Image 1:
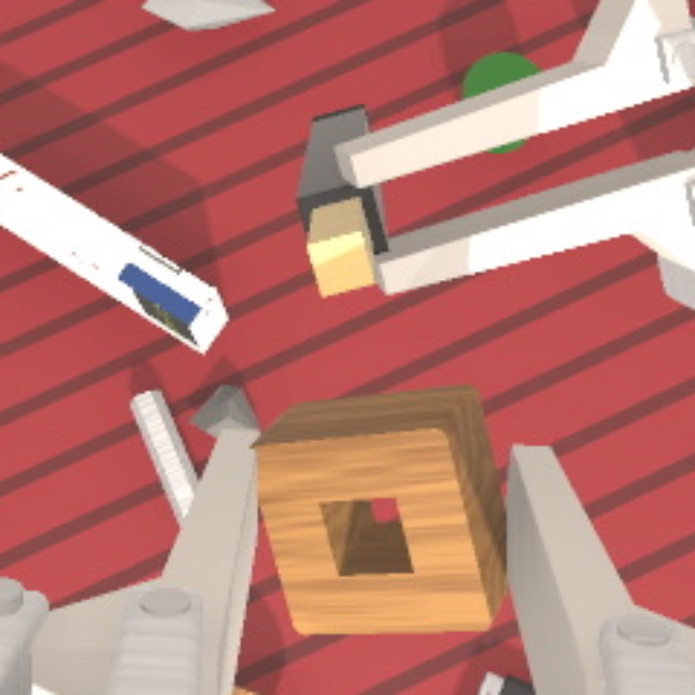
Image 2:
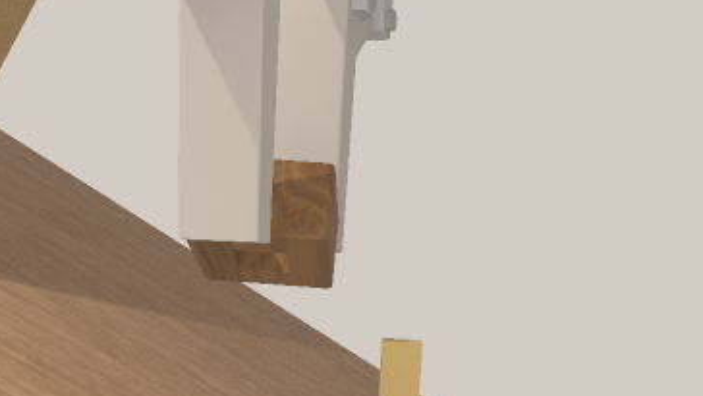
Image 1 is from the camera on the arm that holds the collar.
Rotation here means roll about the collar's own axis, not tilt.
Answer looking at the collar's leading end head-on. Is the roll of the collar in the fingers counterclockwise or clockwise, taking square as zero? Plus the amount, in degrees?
clockwise, 18 degrees
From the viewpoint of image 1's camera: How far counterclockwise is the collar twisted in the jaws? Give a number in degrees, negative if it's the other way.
+18
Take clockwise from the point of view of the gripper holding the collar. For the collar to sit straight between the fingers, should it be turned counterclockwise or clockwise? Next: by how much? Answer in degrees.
clockwise, 18 degrees
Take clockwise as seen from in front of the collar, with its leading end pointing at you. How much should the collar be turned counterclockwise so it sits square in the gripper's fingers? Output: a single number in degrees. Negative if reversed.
+18
